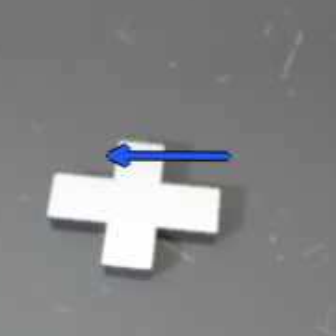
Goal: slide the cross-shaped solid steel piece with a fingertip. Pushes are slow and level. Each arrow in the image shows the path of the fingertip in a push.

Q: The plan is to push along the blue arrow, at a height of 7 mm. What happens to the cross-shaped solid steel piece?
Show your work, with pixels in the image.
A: The push goes from [227, 156] to [111, 155].
In the image, it goes mostly left.
The center of mass is at [134, 209].
The push's line passes above the center of mass.
Pushing left, above the center of mass, turns it counterclockwise.
Answer: It slides, and turns counterclockwise by about 40° (seen from above).
